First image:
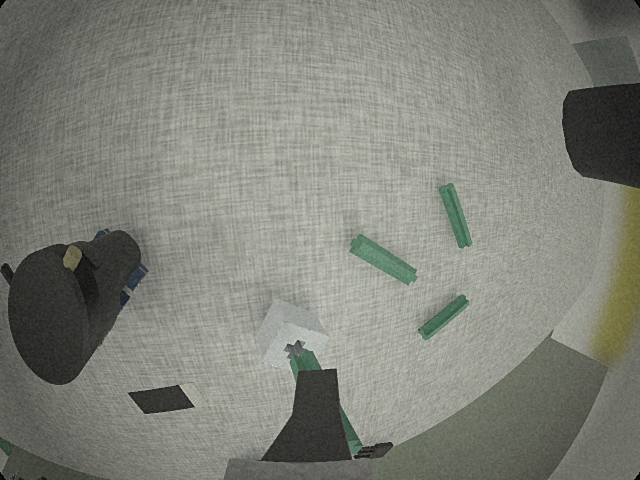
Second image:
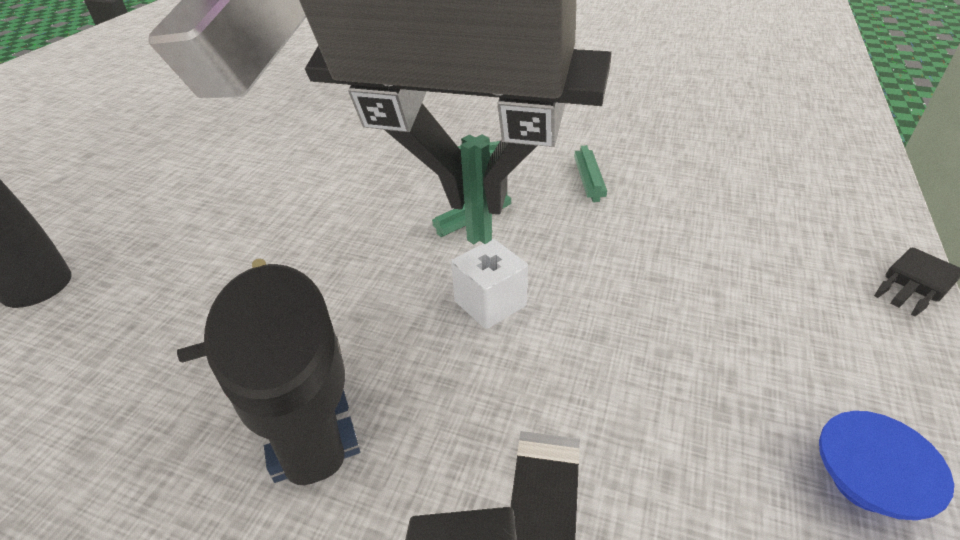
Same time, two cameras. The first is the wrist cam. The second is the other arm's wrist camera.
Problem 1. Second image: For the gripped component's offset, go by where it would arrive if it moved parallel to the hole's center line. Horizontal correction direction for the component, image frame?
right
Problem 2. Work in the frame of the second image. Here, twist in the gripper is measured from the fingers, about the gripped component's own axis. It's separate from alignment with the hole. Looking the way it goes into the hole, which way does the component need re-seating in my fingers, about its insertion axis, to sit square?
Counterclockwise
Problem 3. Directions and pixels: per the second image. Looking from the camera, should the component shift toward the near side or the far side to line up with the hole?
Near side
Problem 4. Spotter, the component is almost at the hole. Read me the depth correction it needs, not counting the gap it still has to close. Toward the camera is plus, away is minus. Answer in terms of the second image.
+1.7 mm
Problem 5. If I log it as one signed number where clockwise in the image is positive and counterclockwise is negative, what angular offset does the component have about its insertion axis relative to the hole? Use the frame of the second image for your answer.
-5°
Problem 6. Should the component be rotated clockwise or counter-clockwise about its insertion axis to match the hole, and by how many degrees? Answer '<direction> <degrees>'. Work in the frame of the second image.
clockwise 5
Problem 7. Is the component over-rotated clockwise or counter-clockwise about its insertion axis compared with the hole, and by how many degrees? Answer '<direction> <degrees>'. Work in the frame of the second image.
counter-clockwise 5
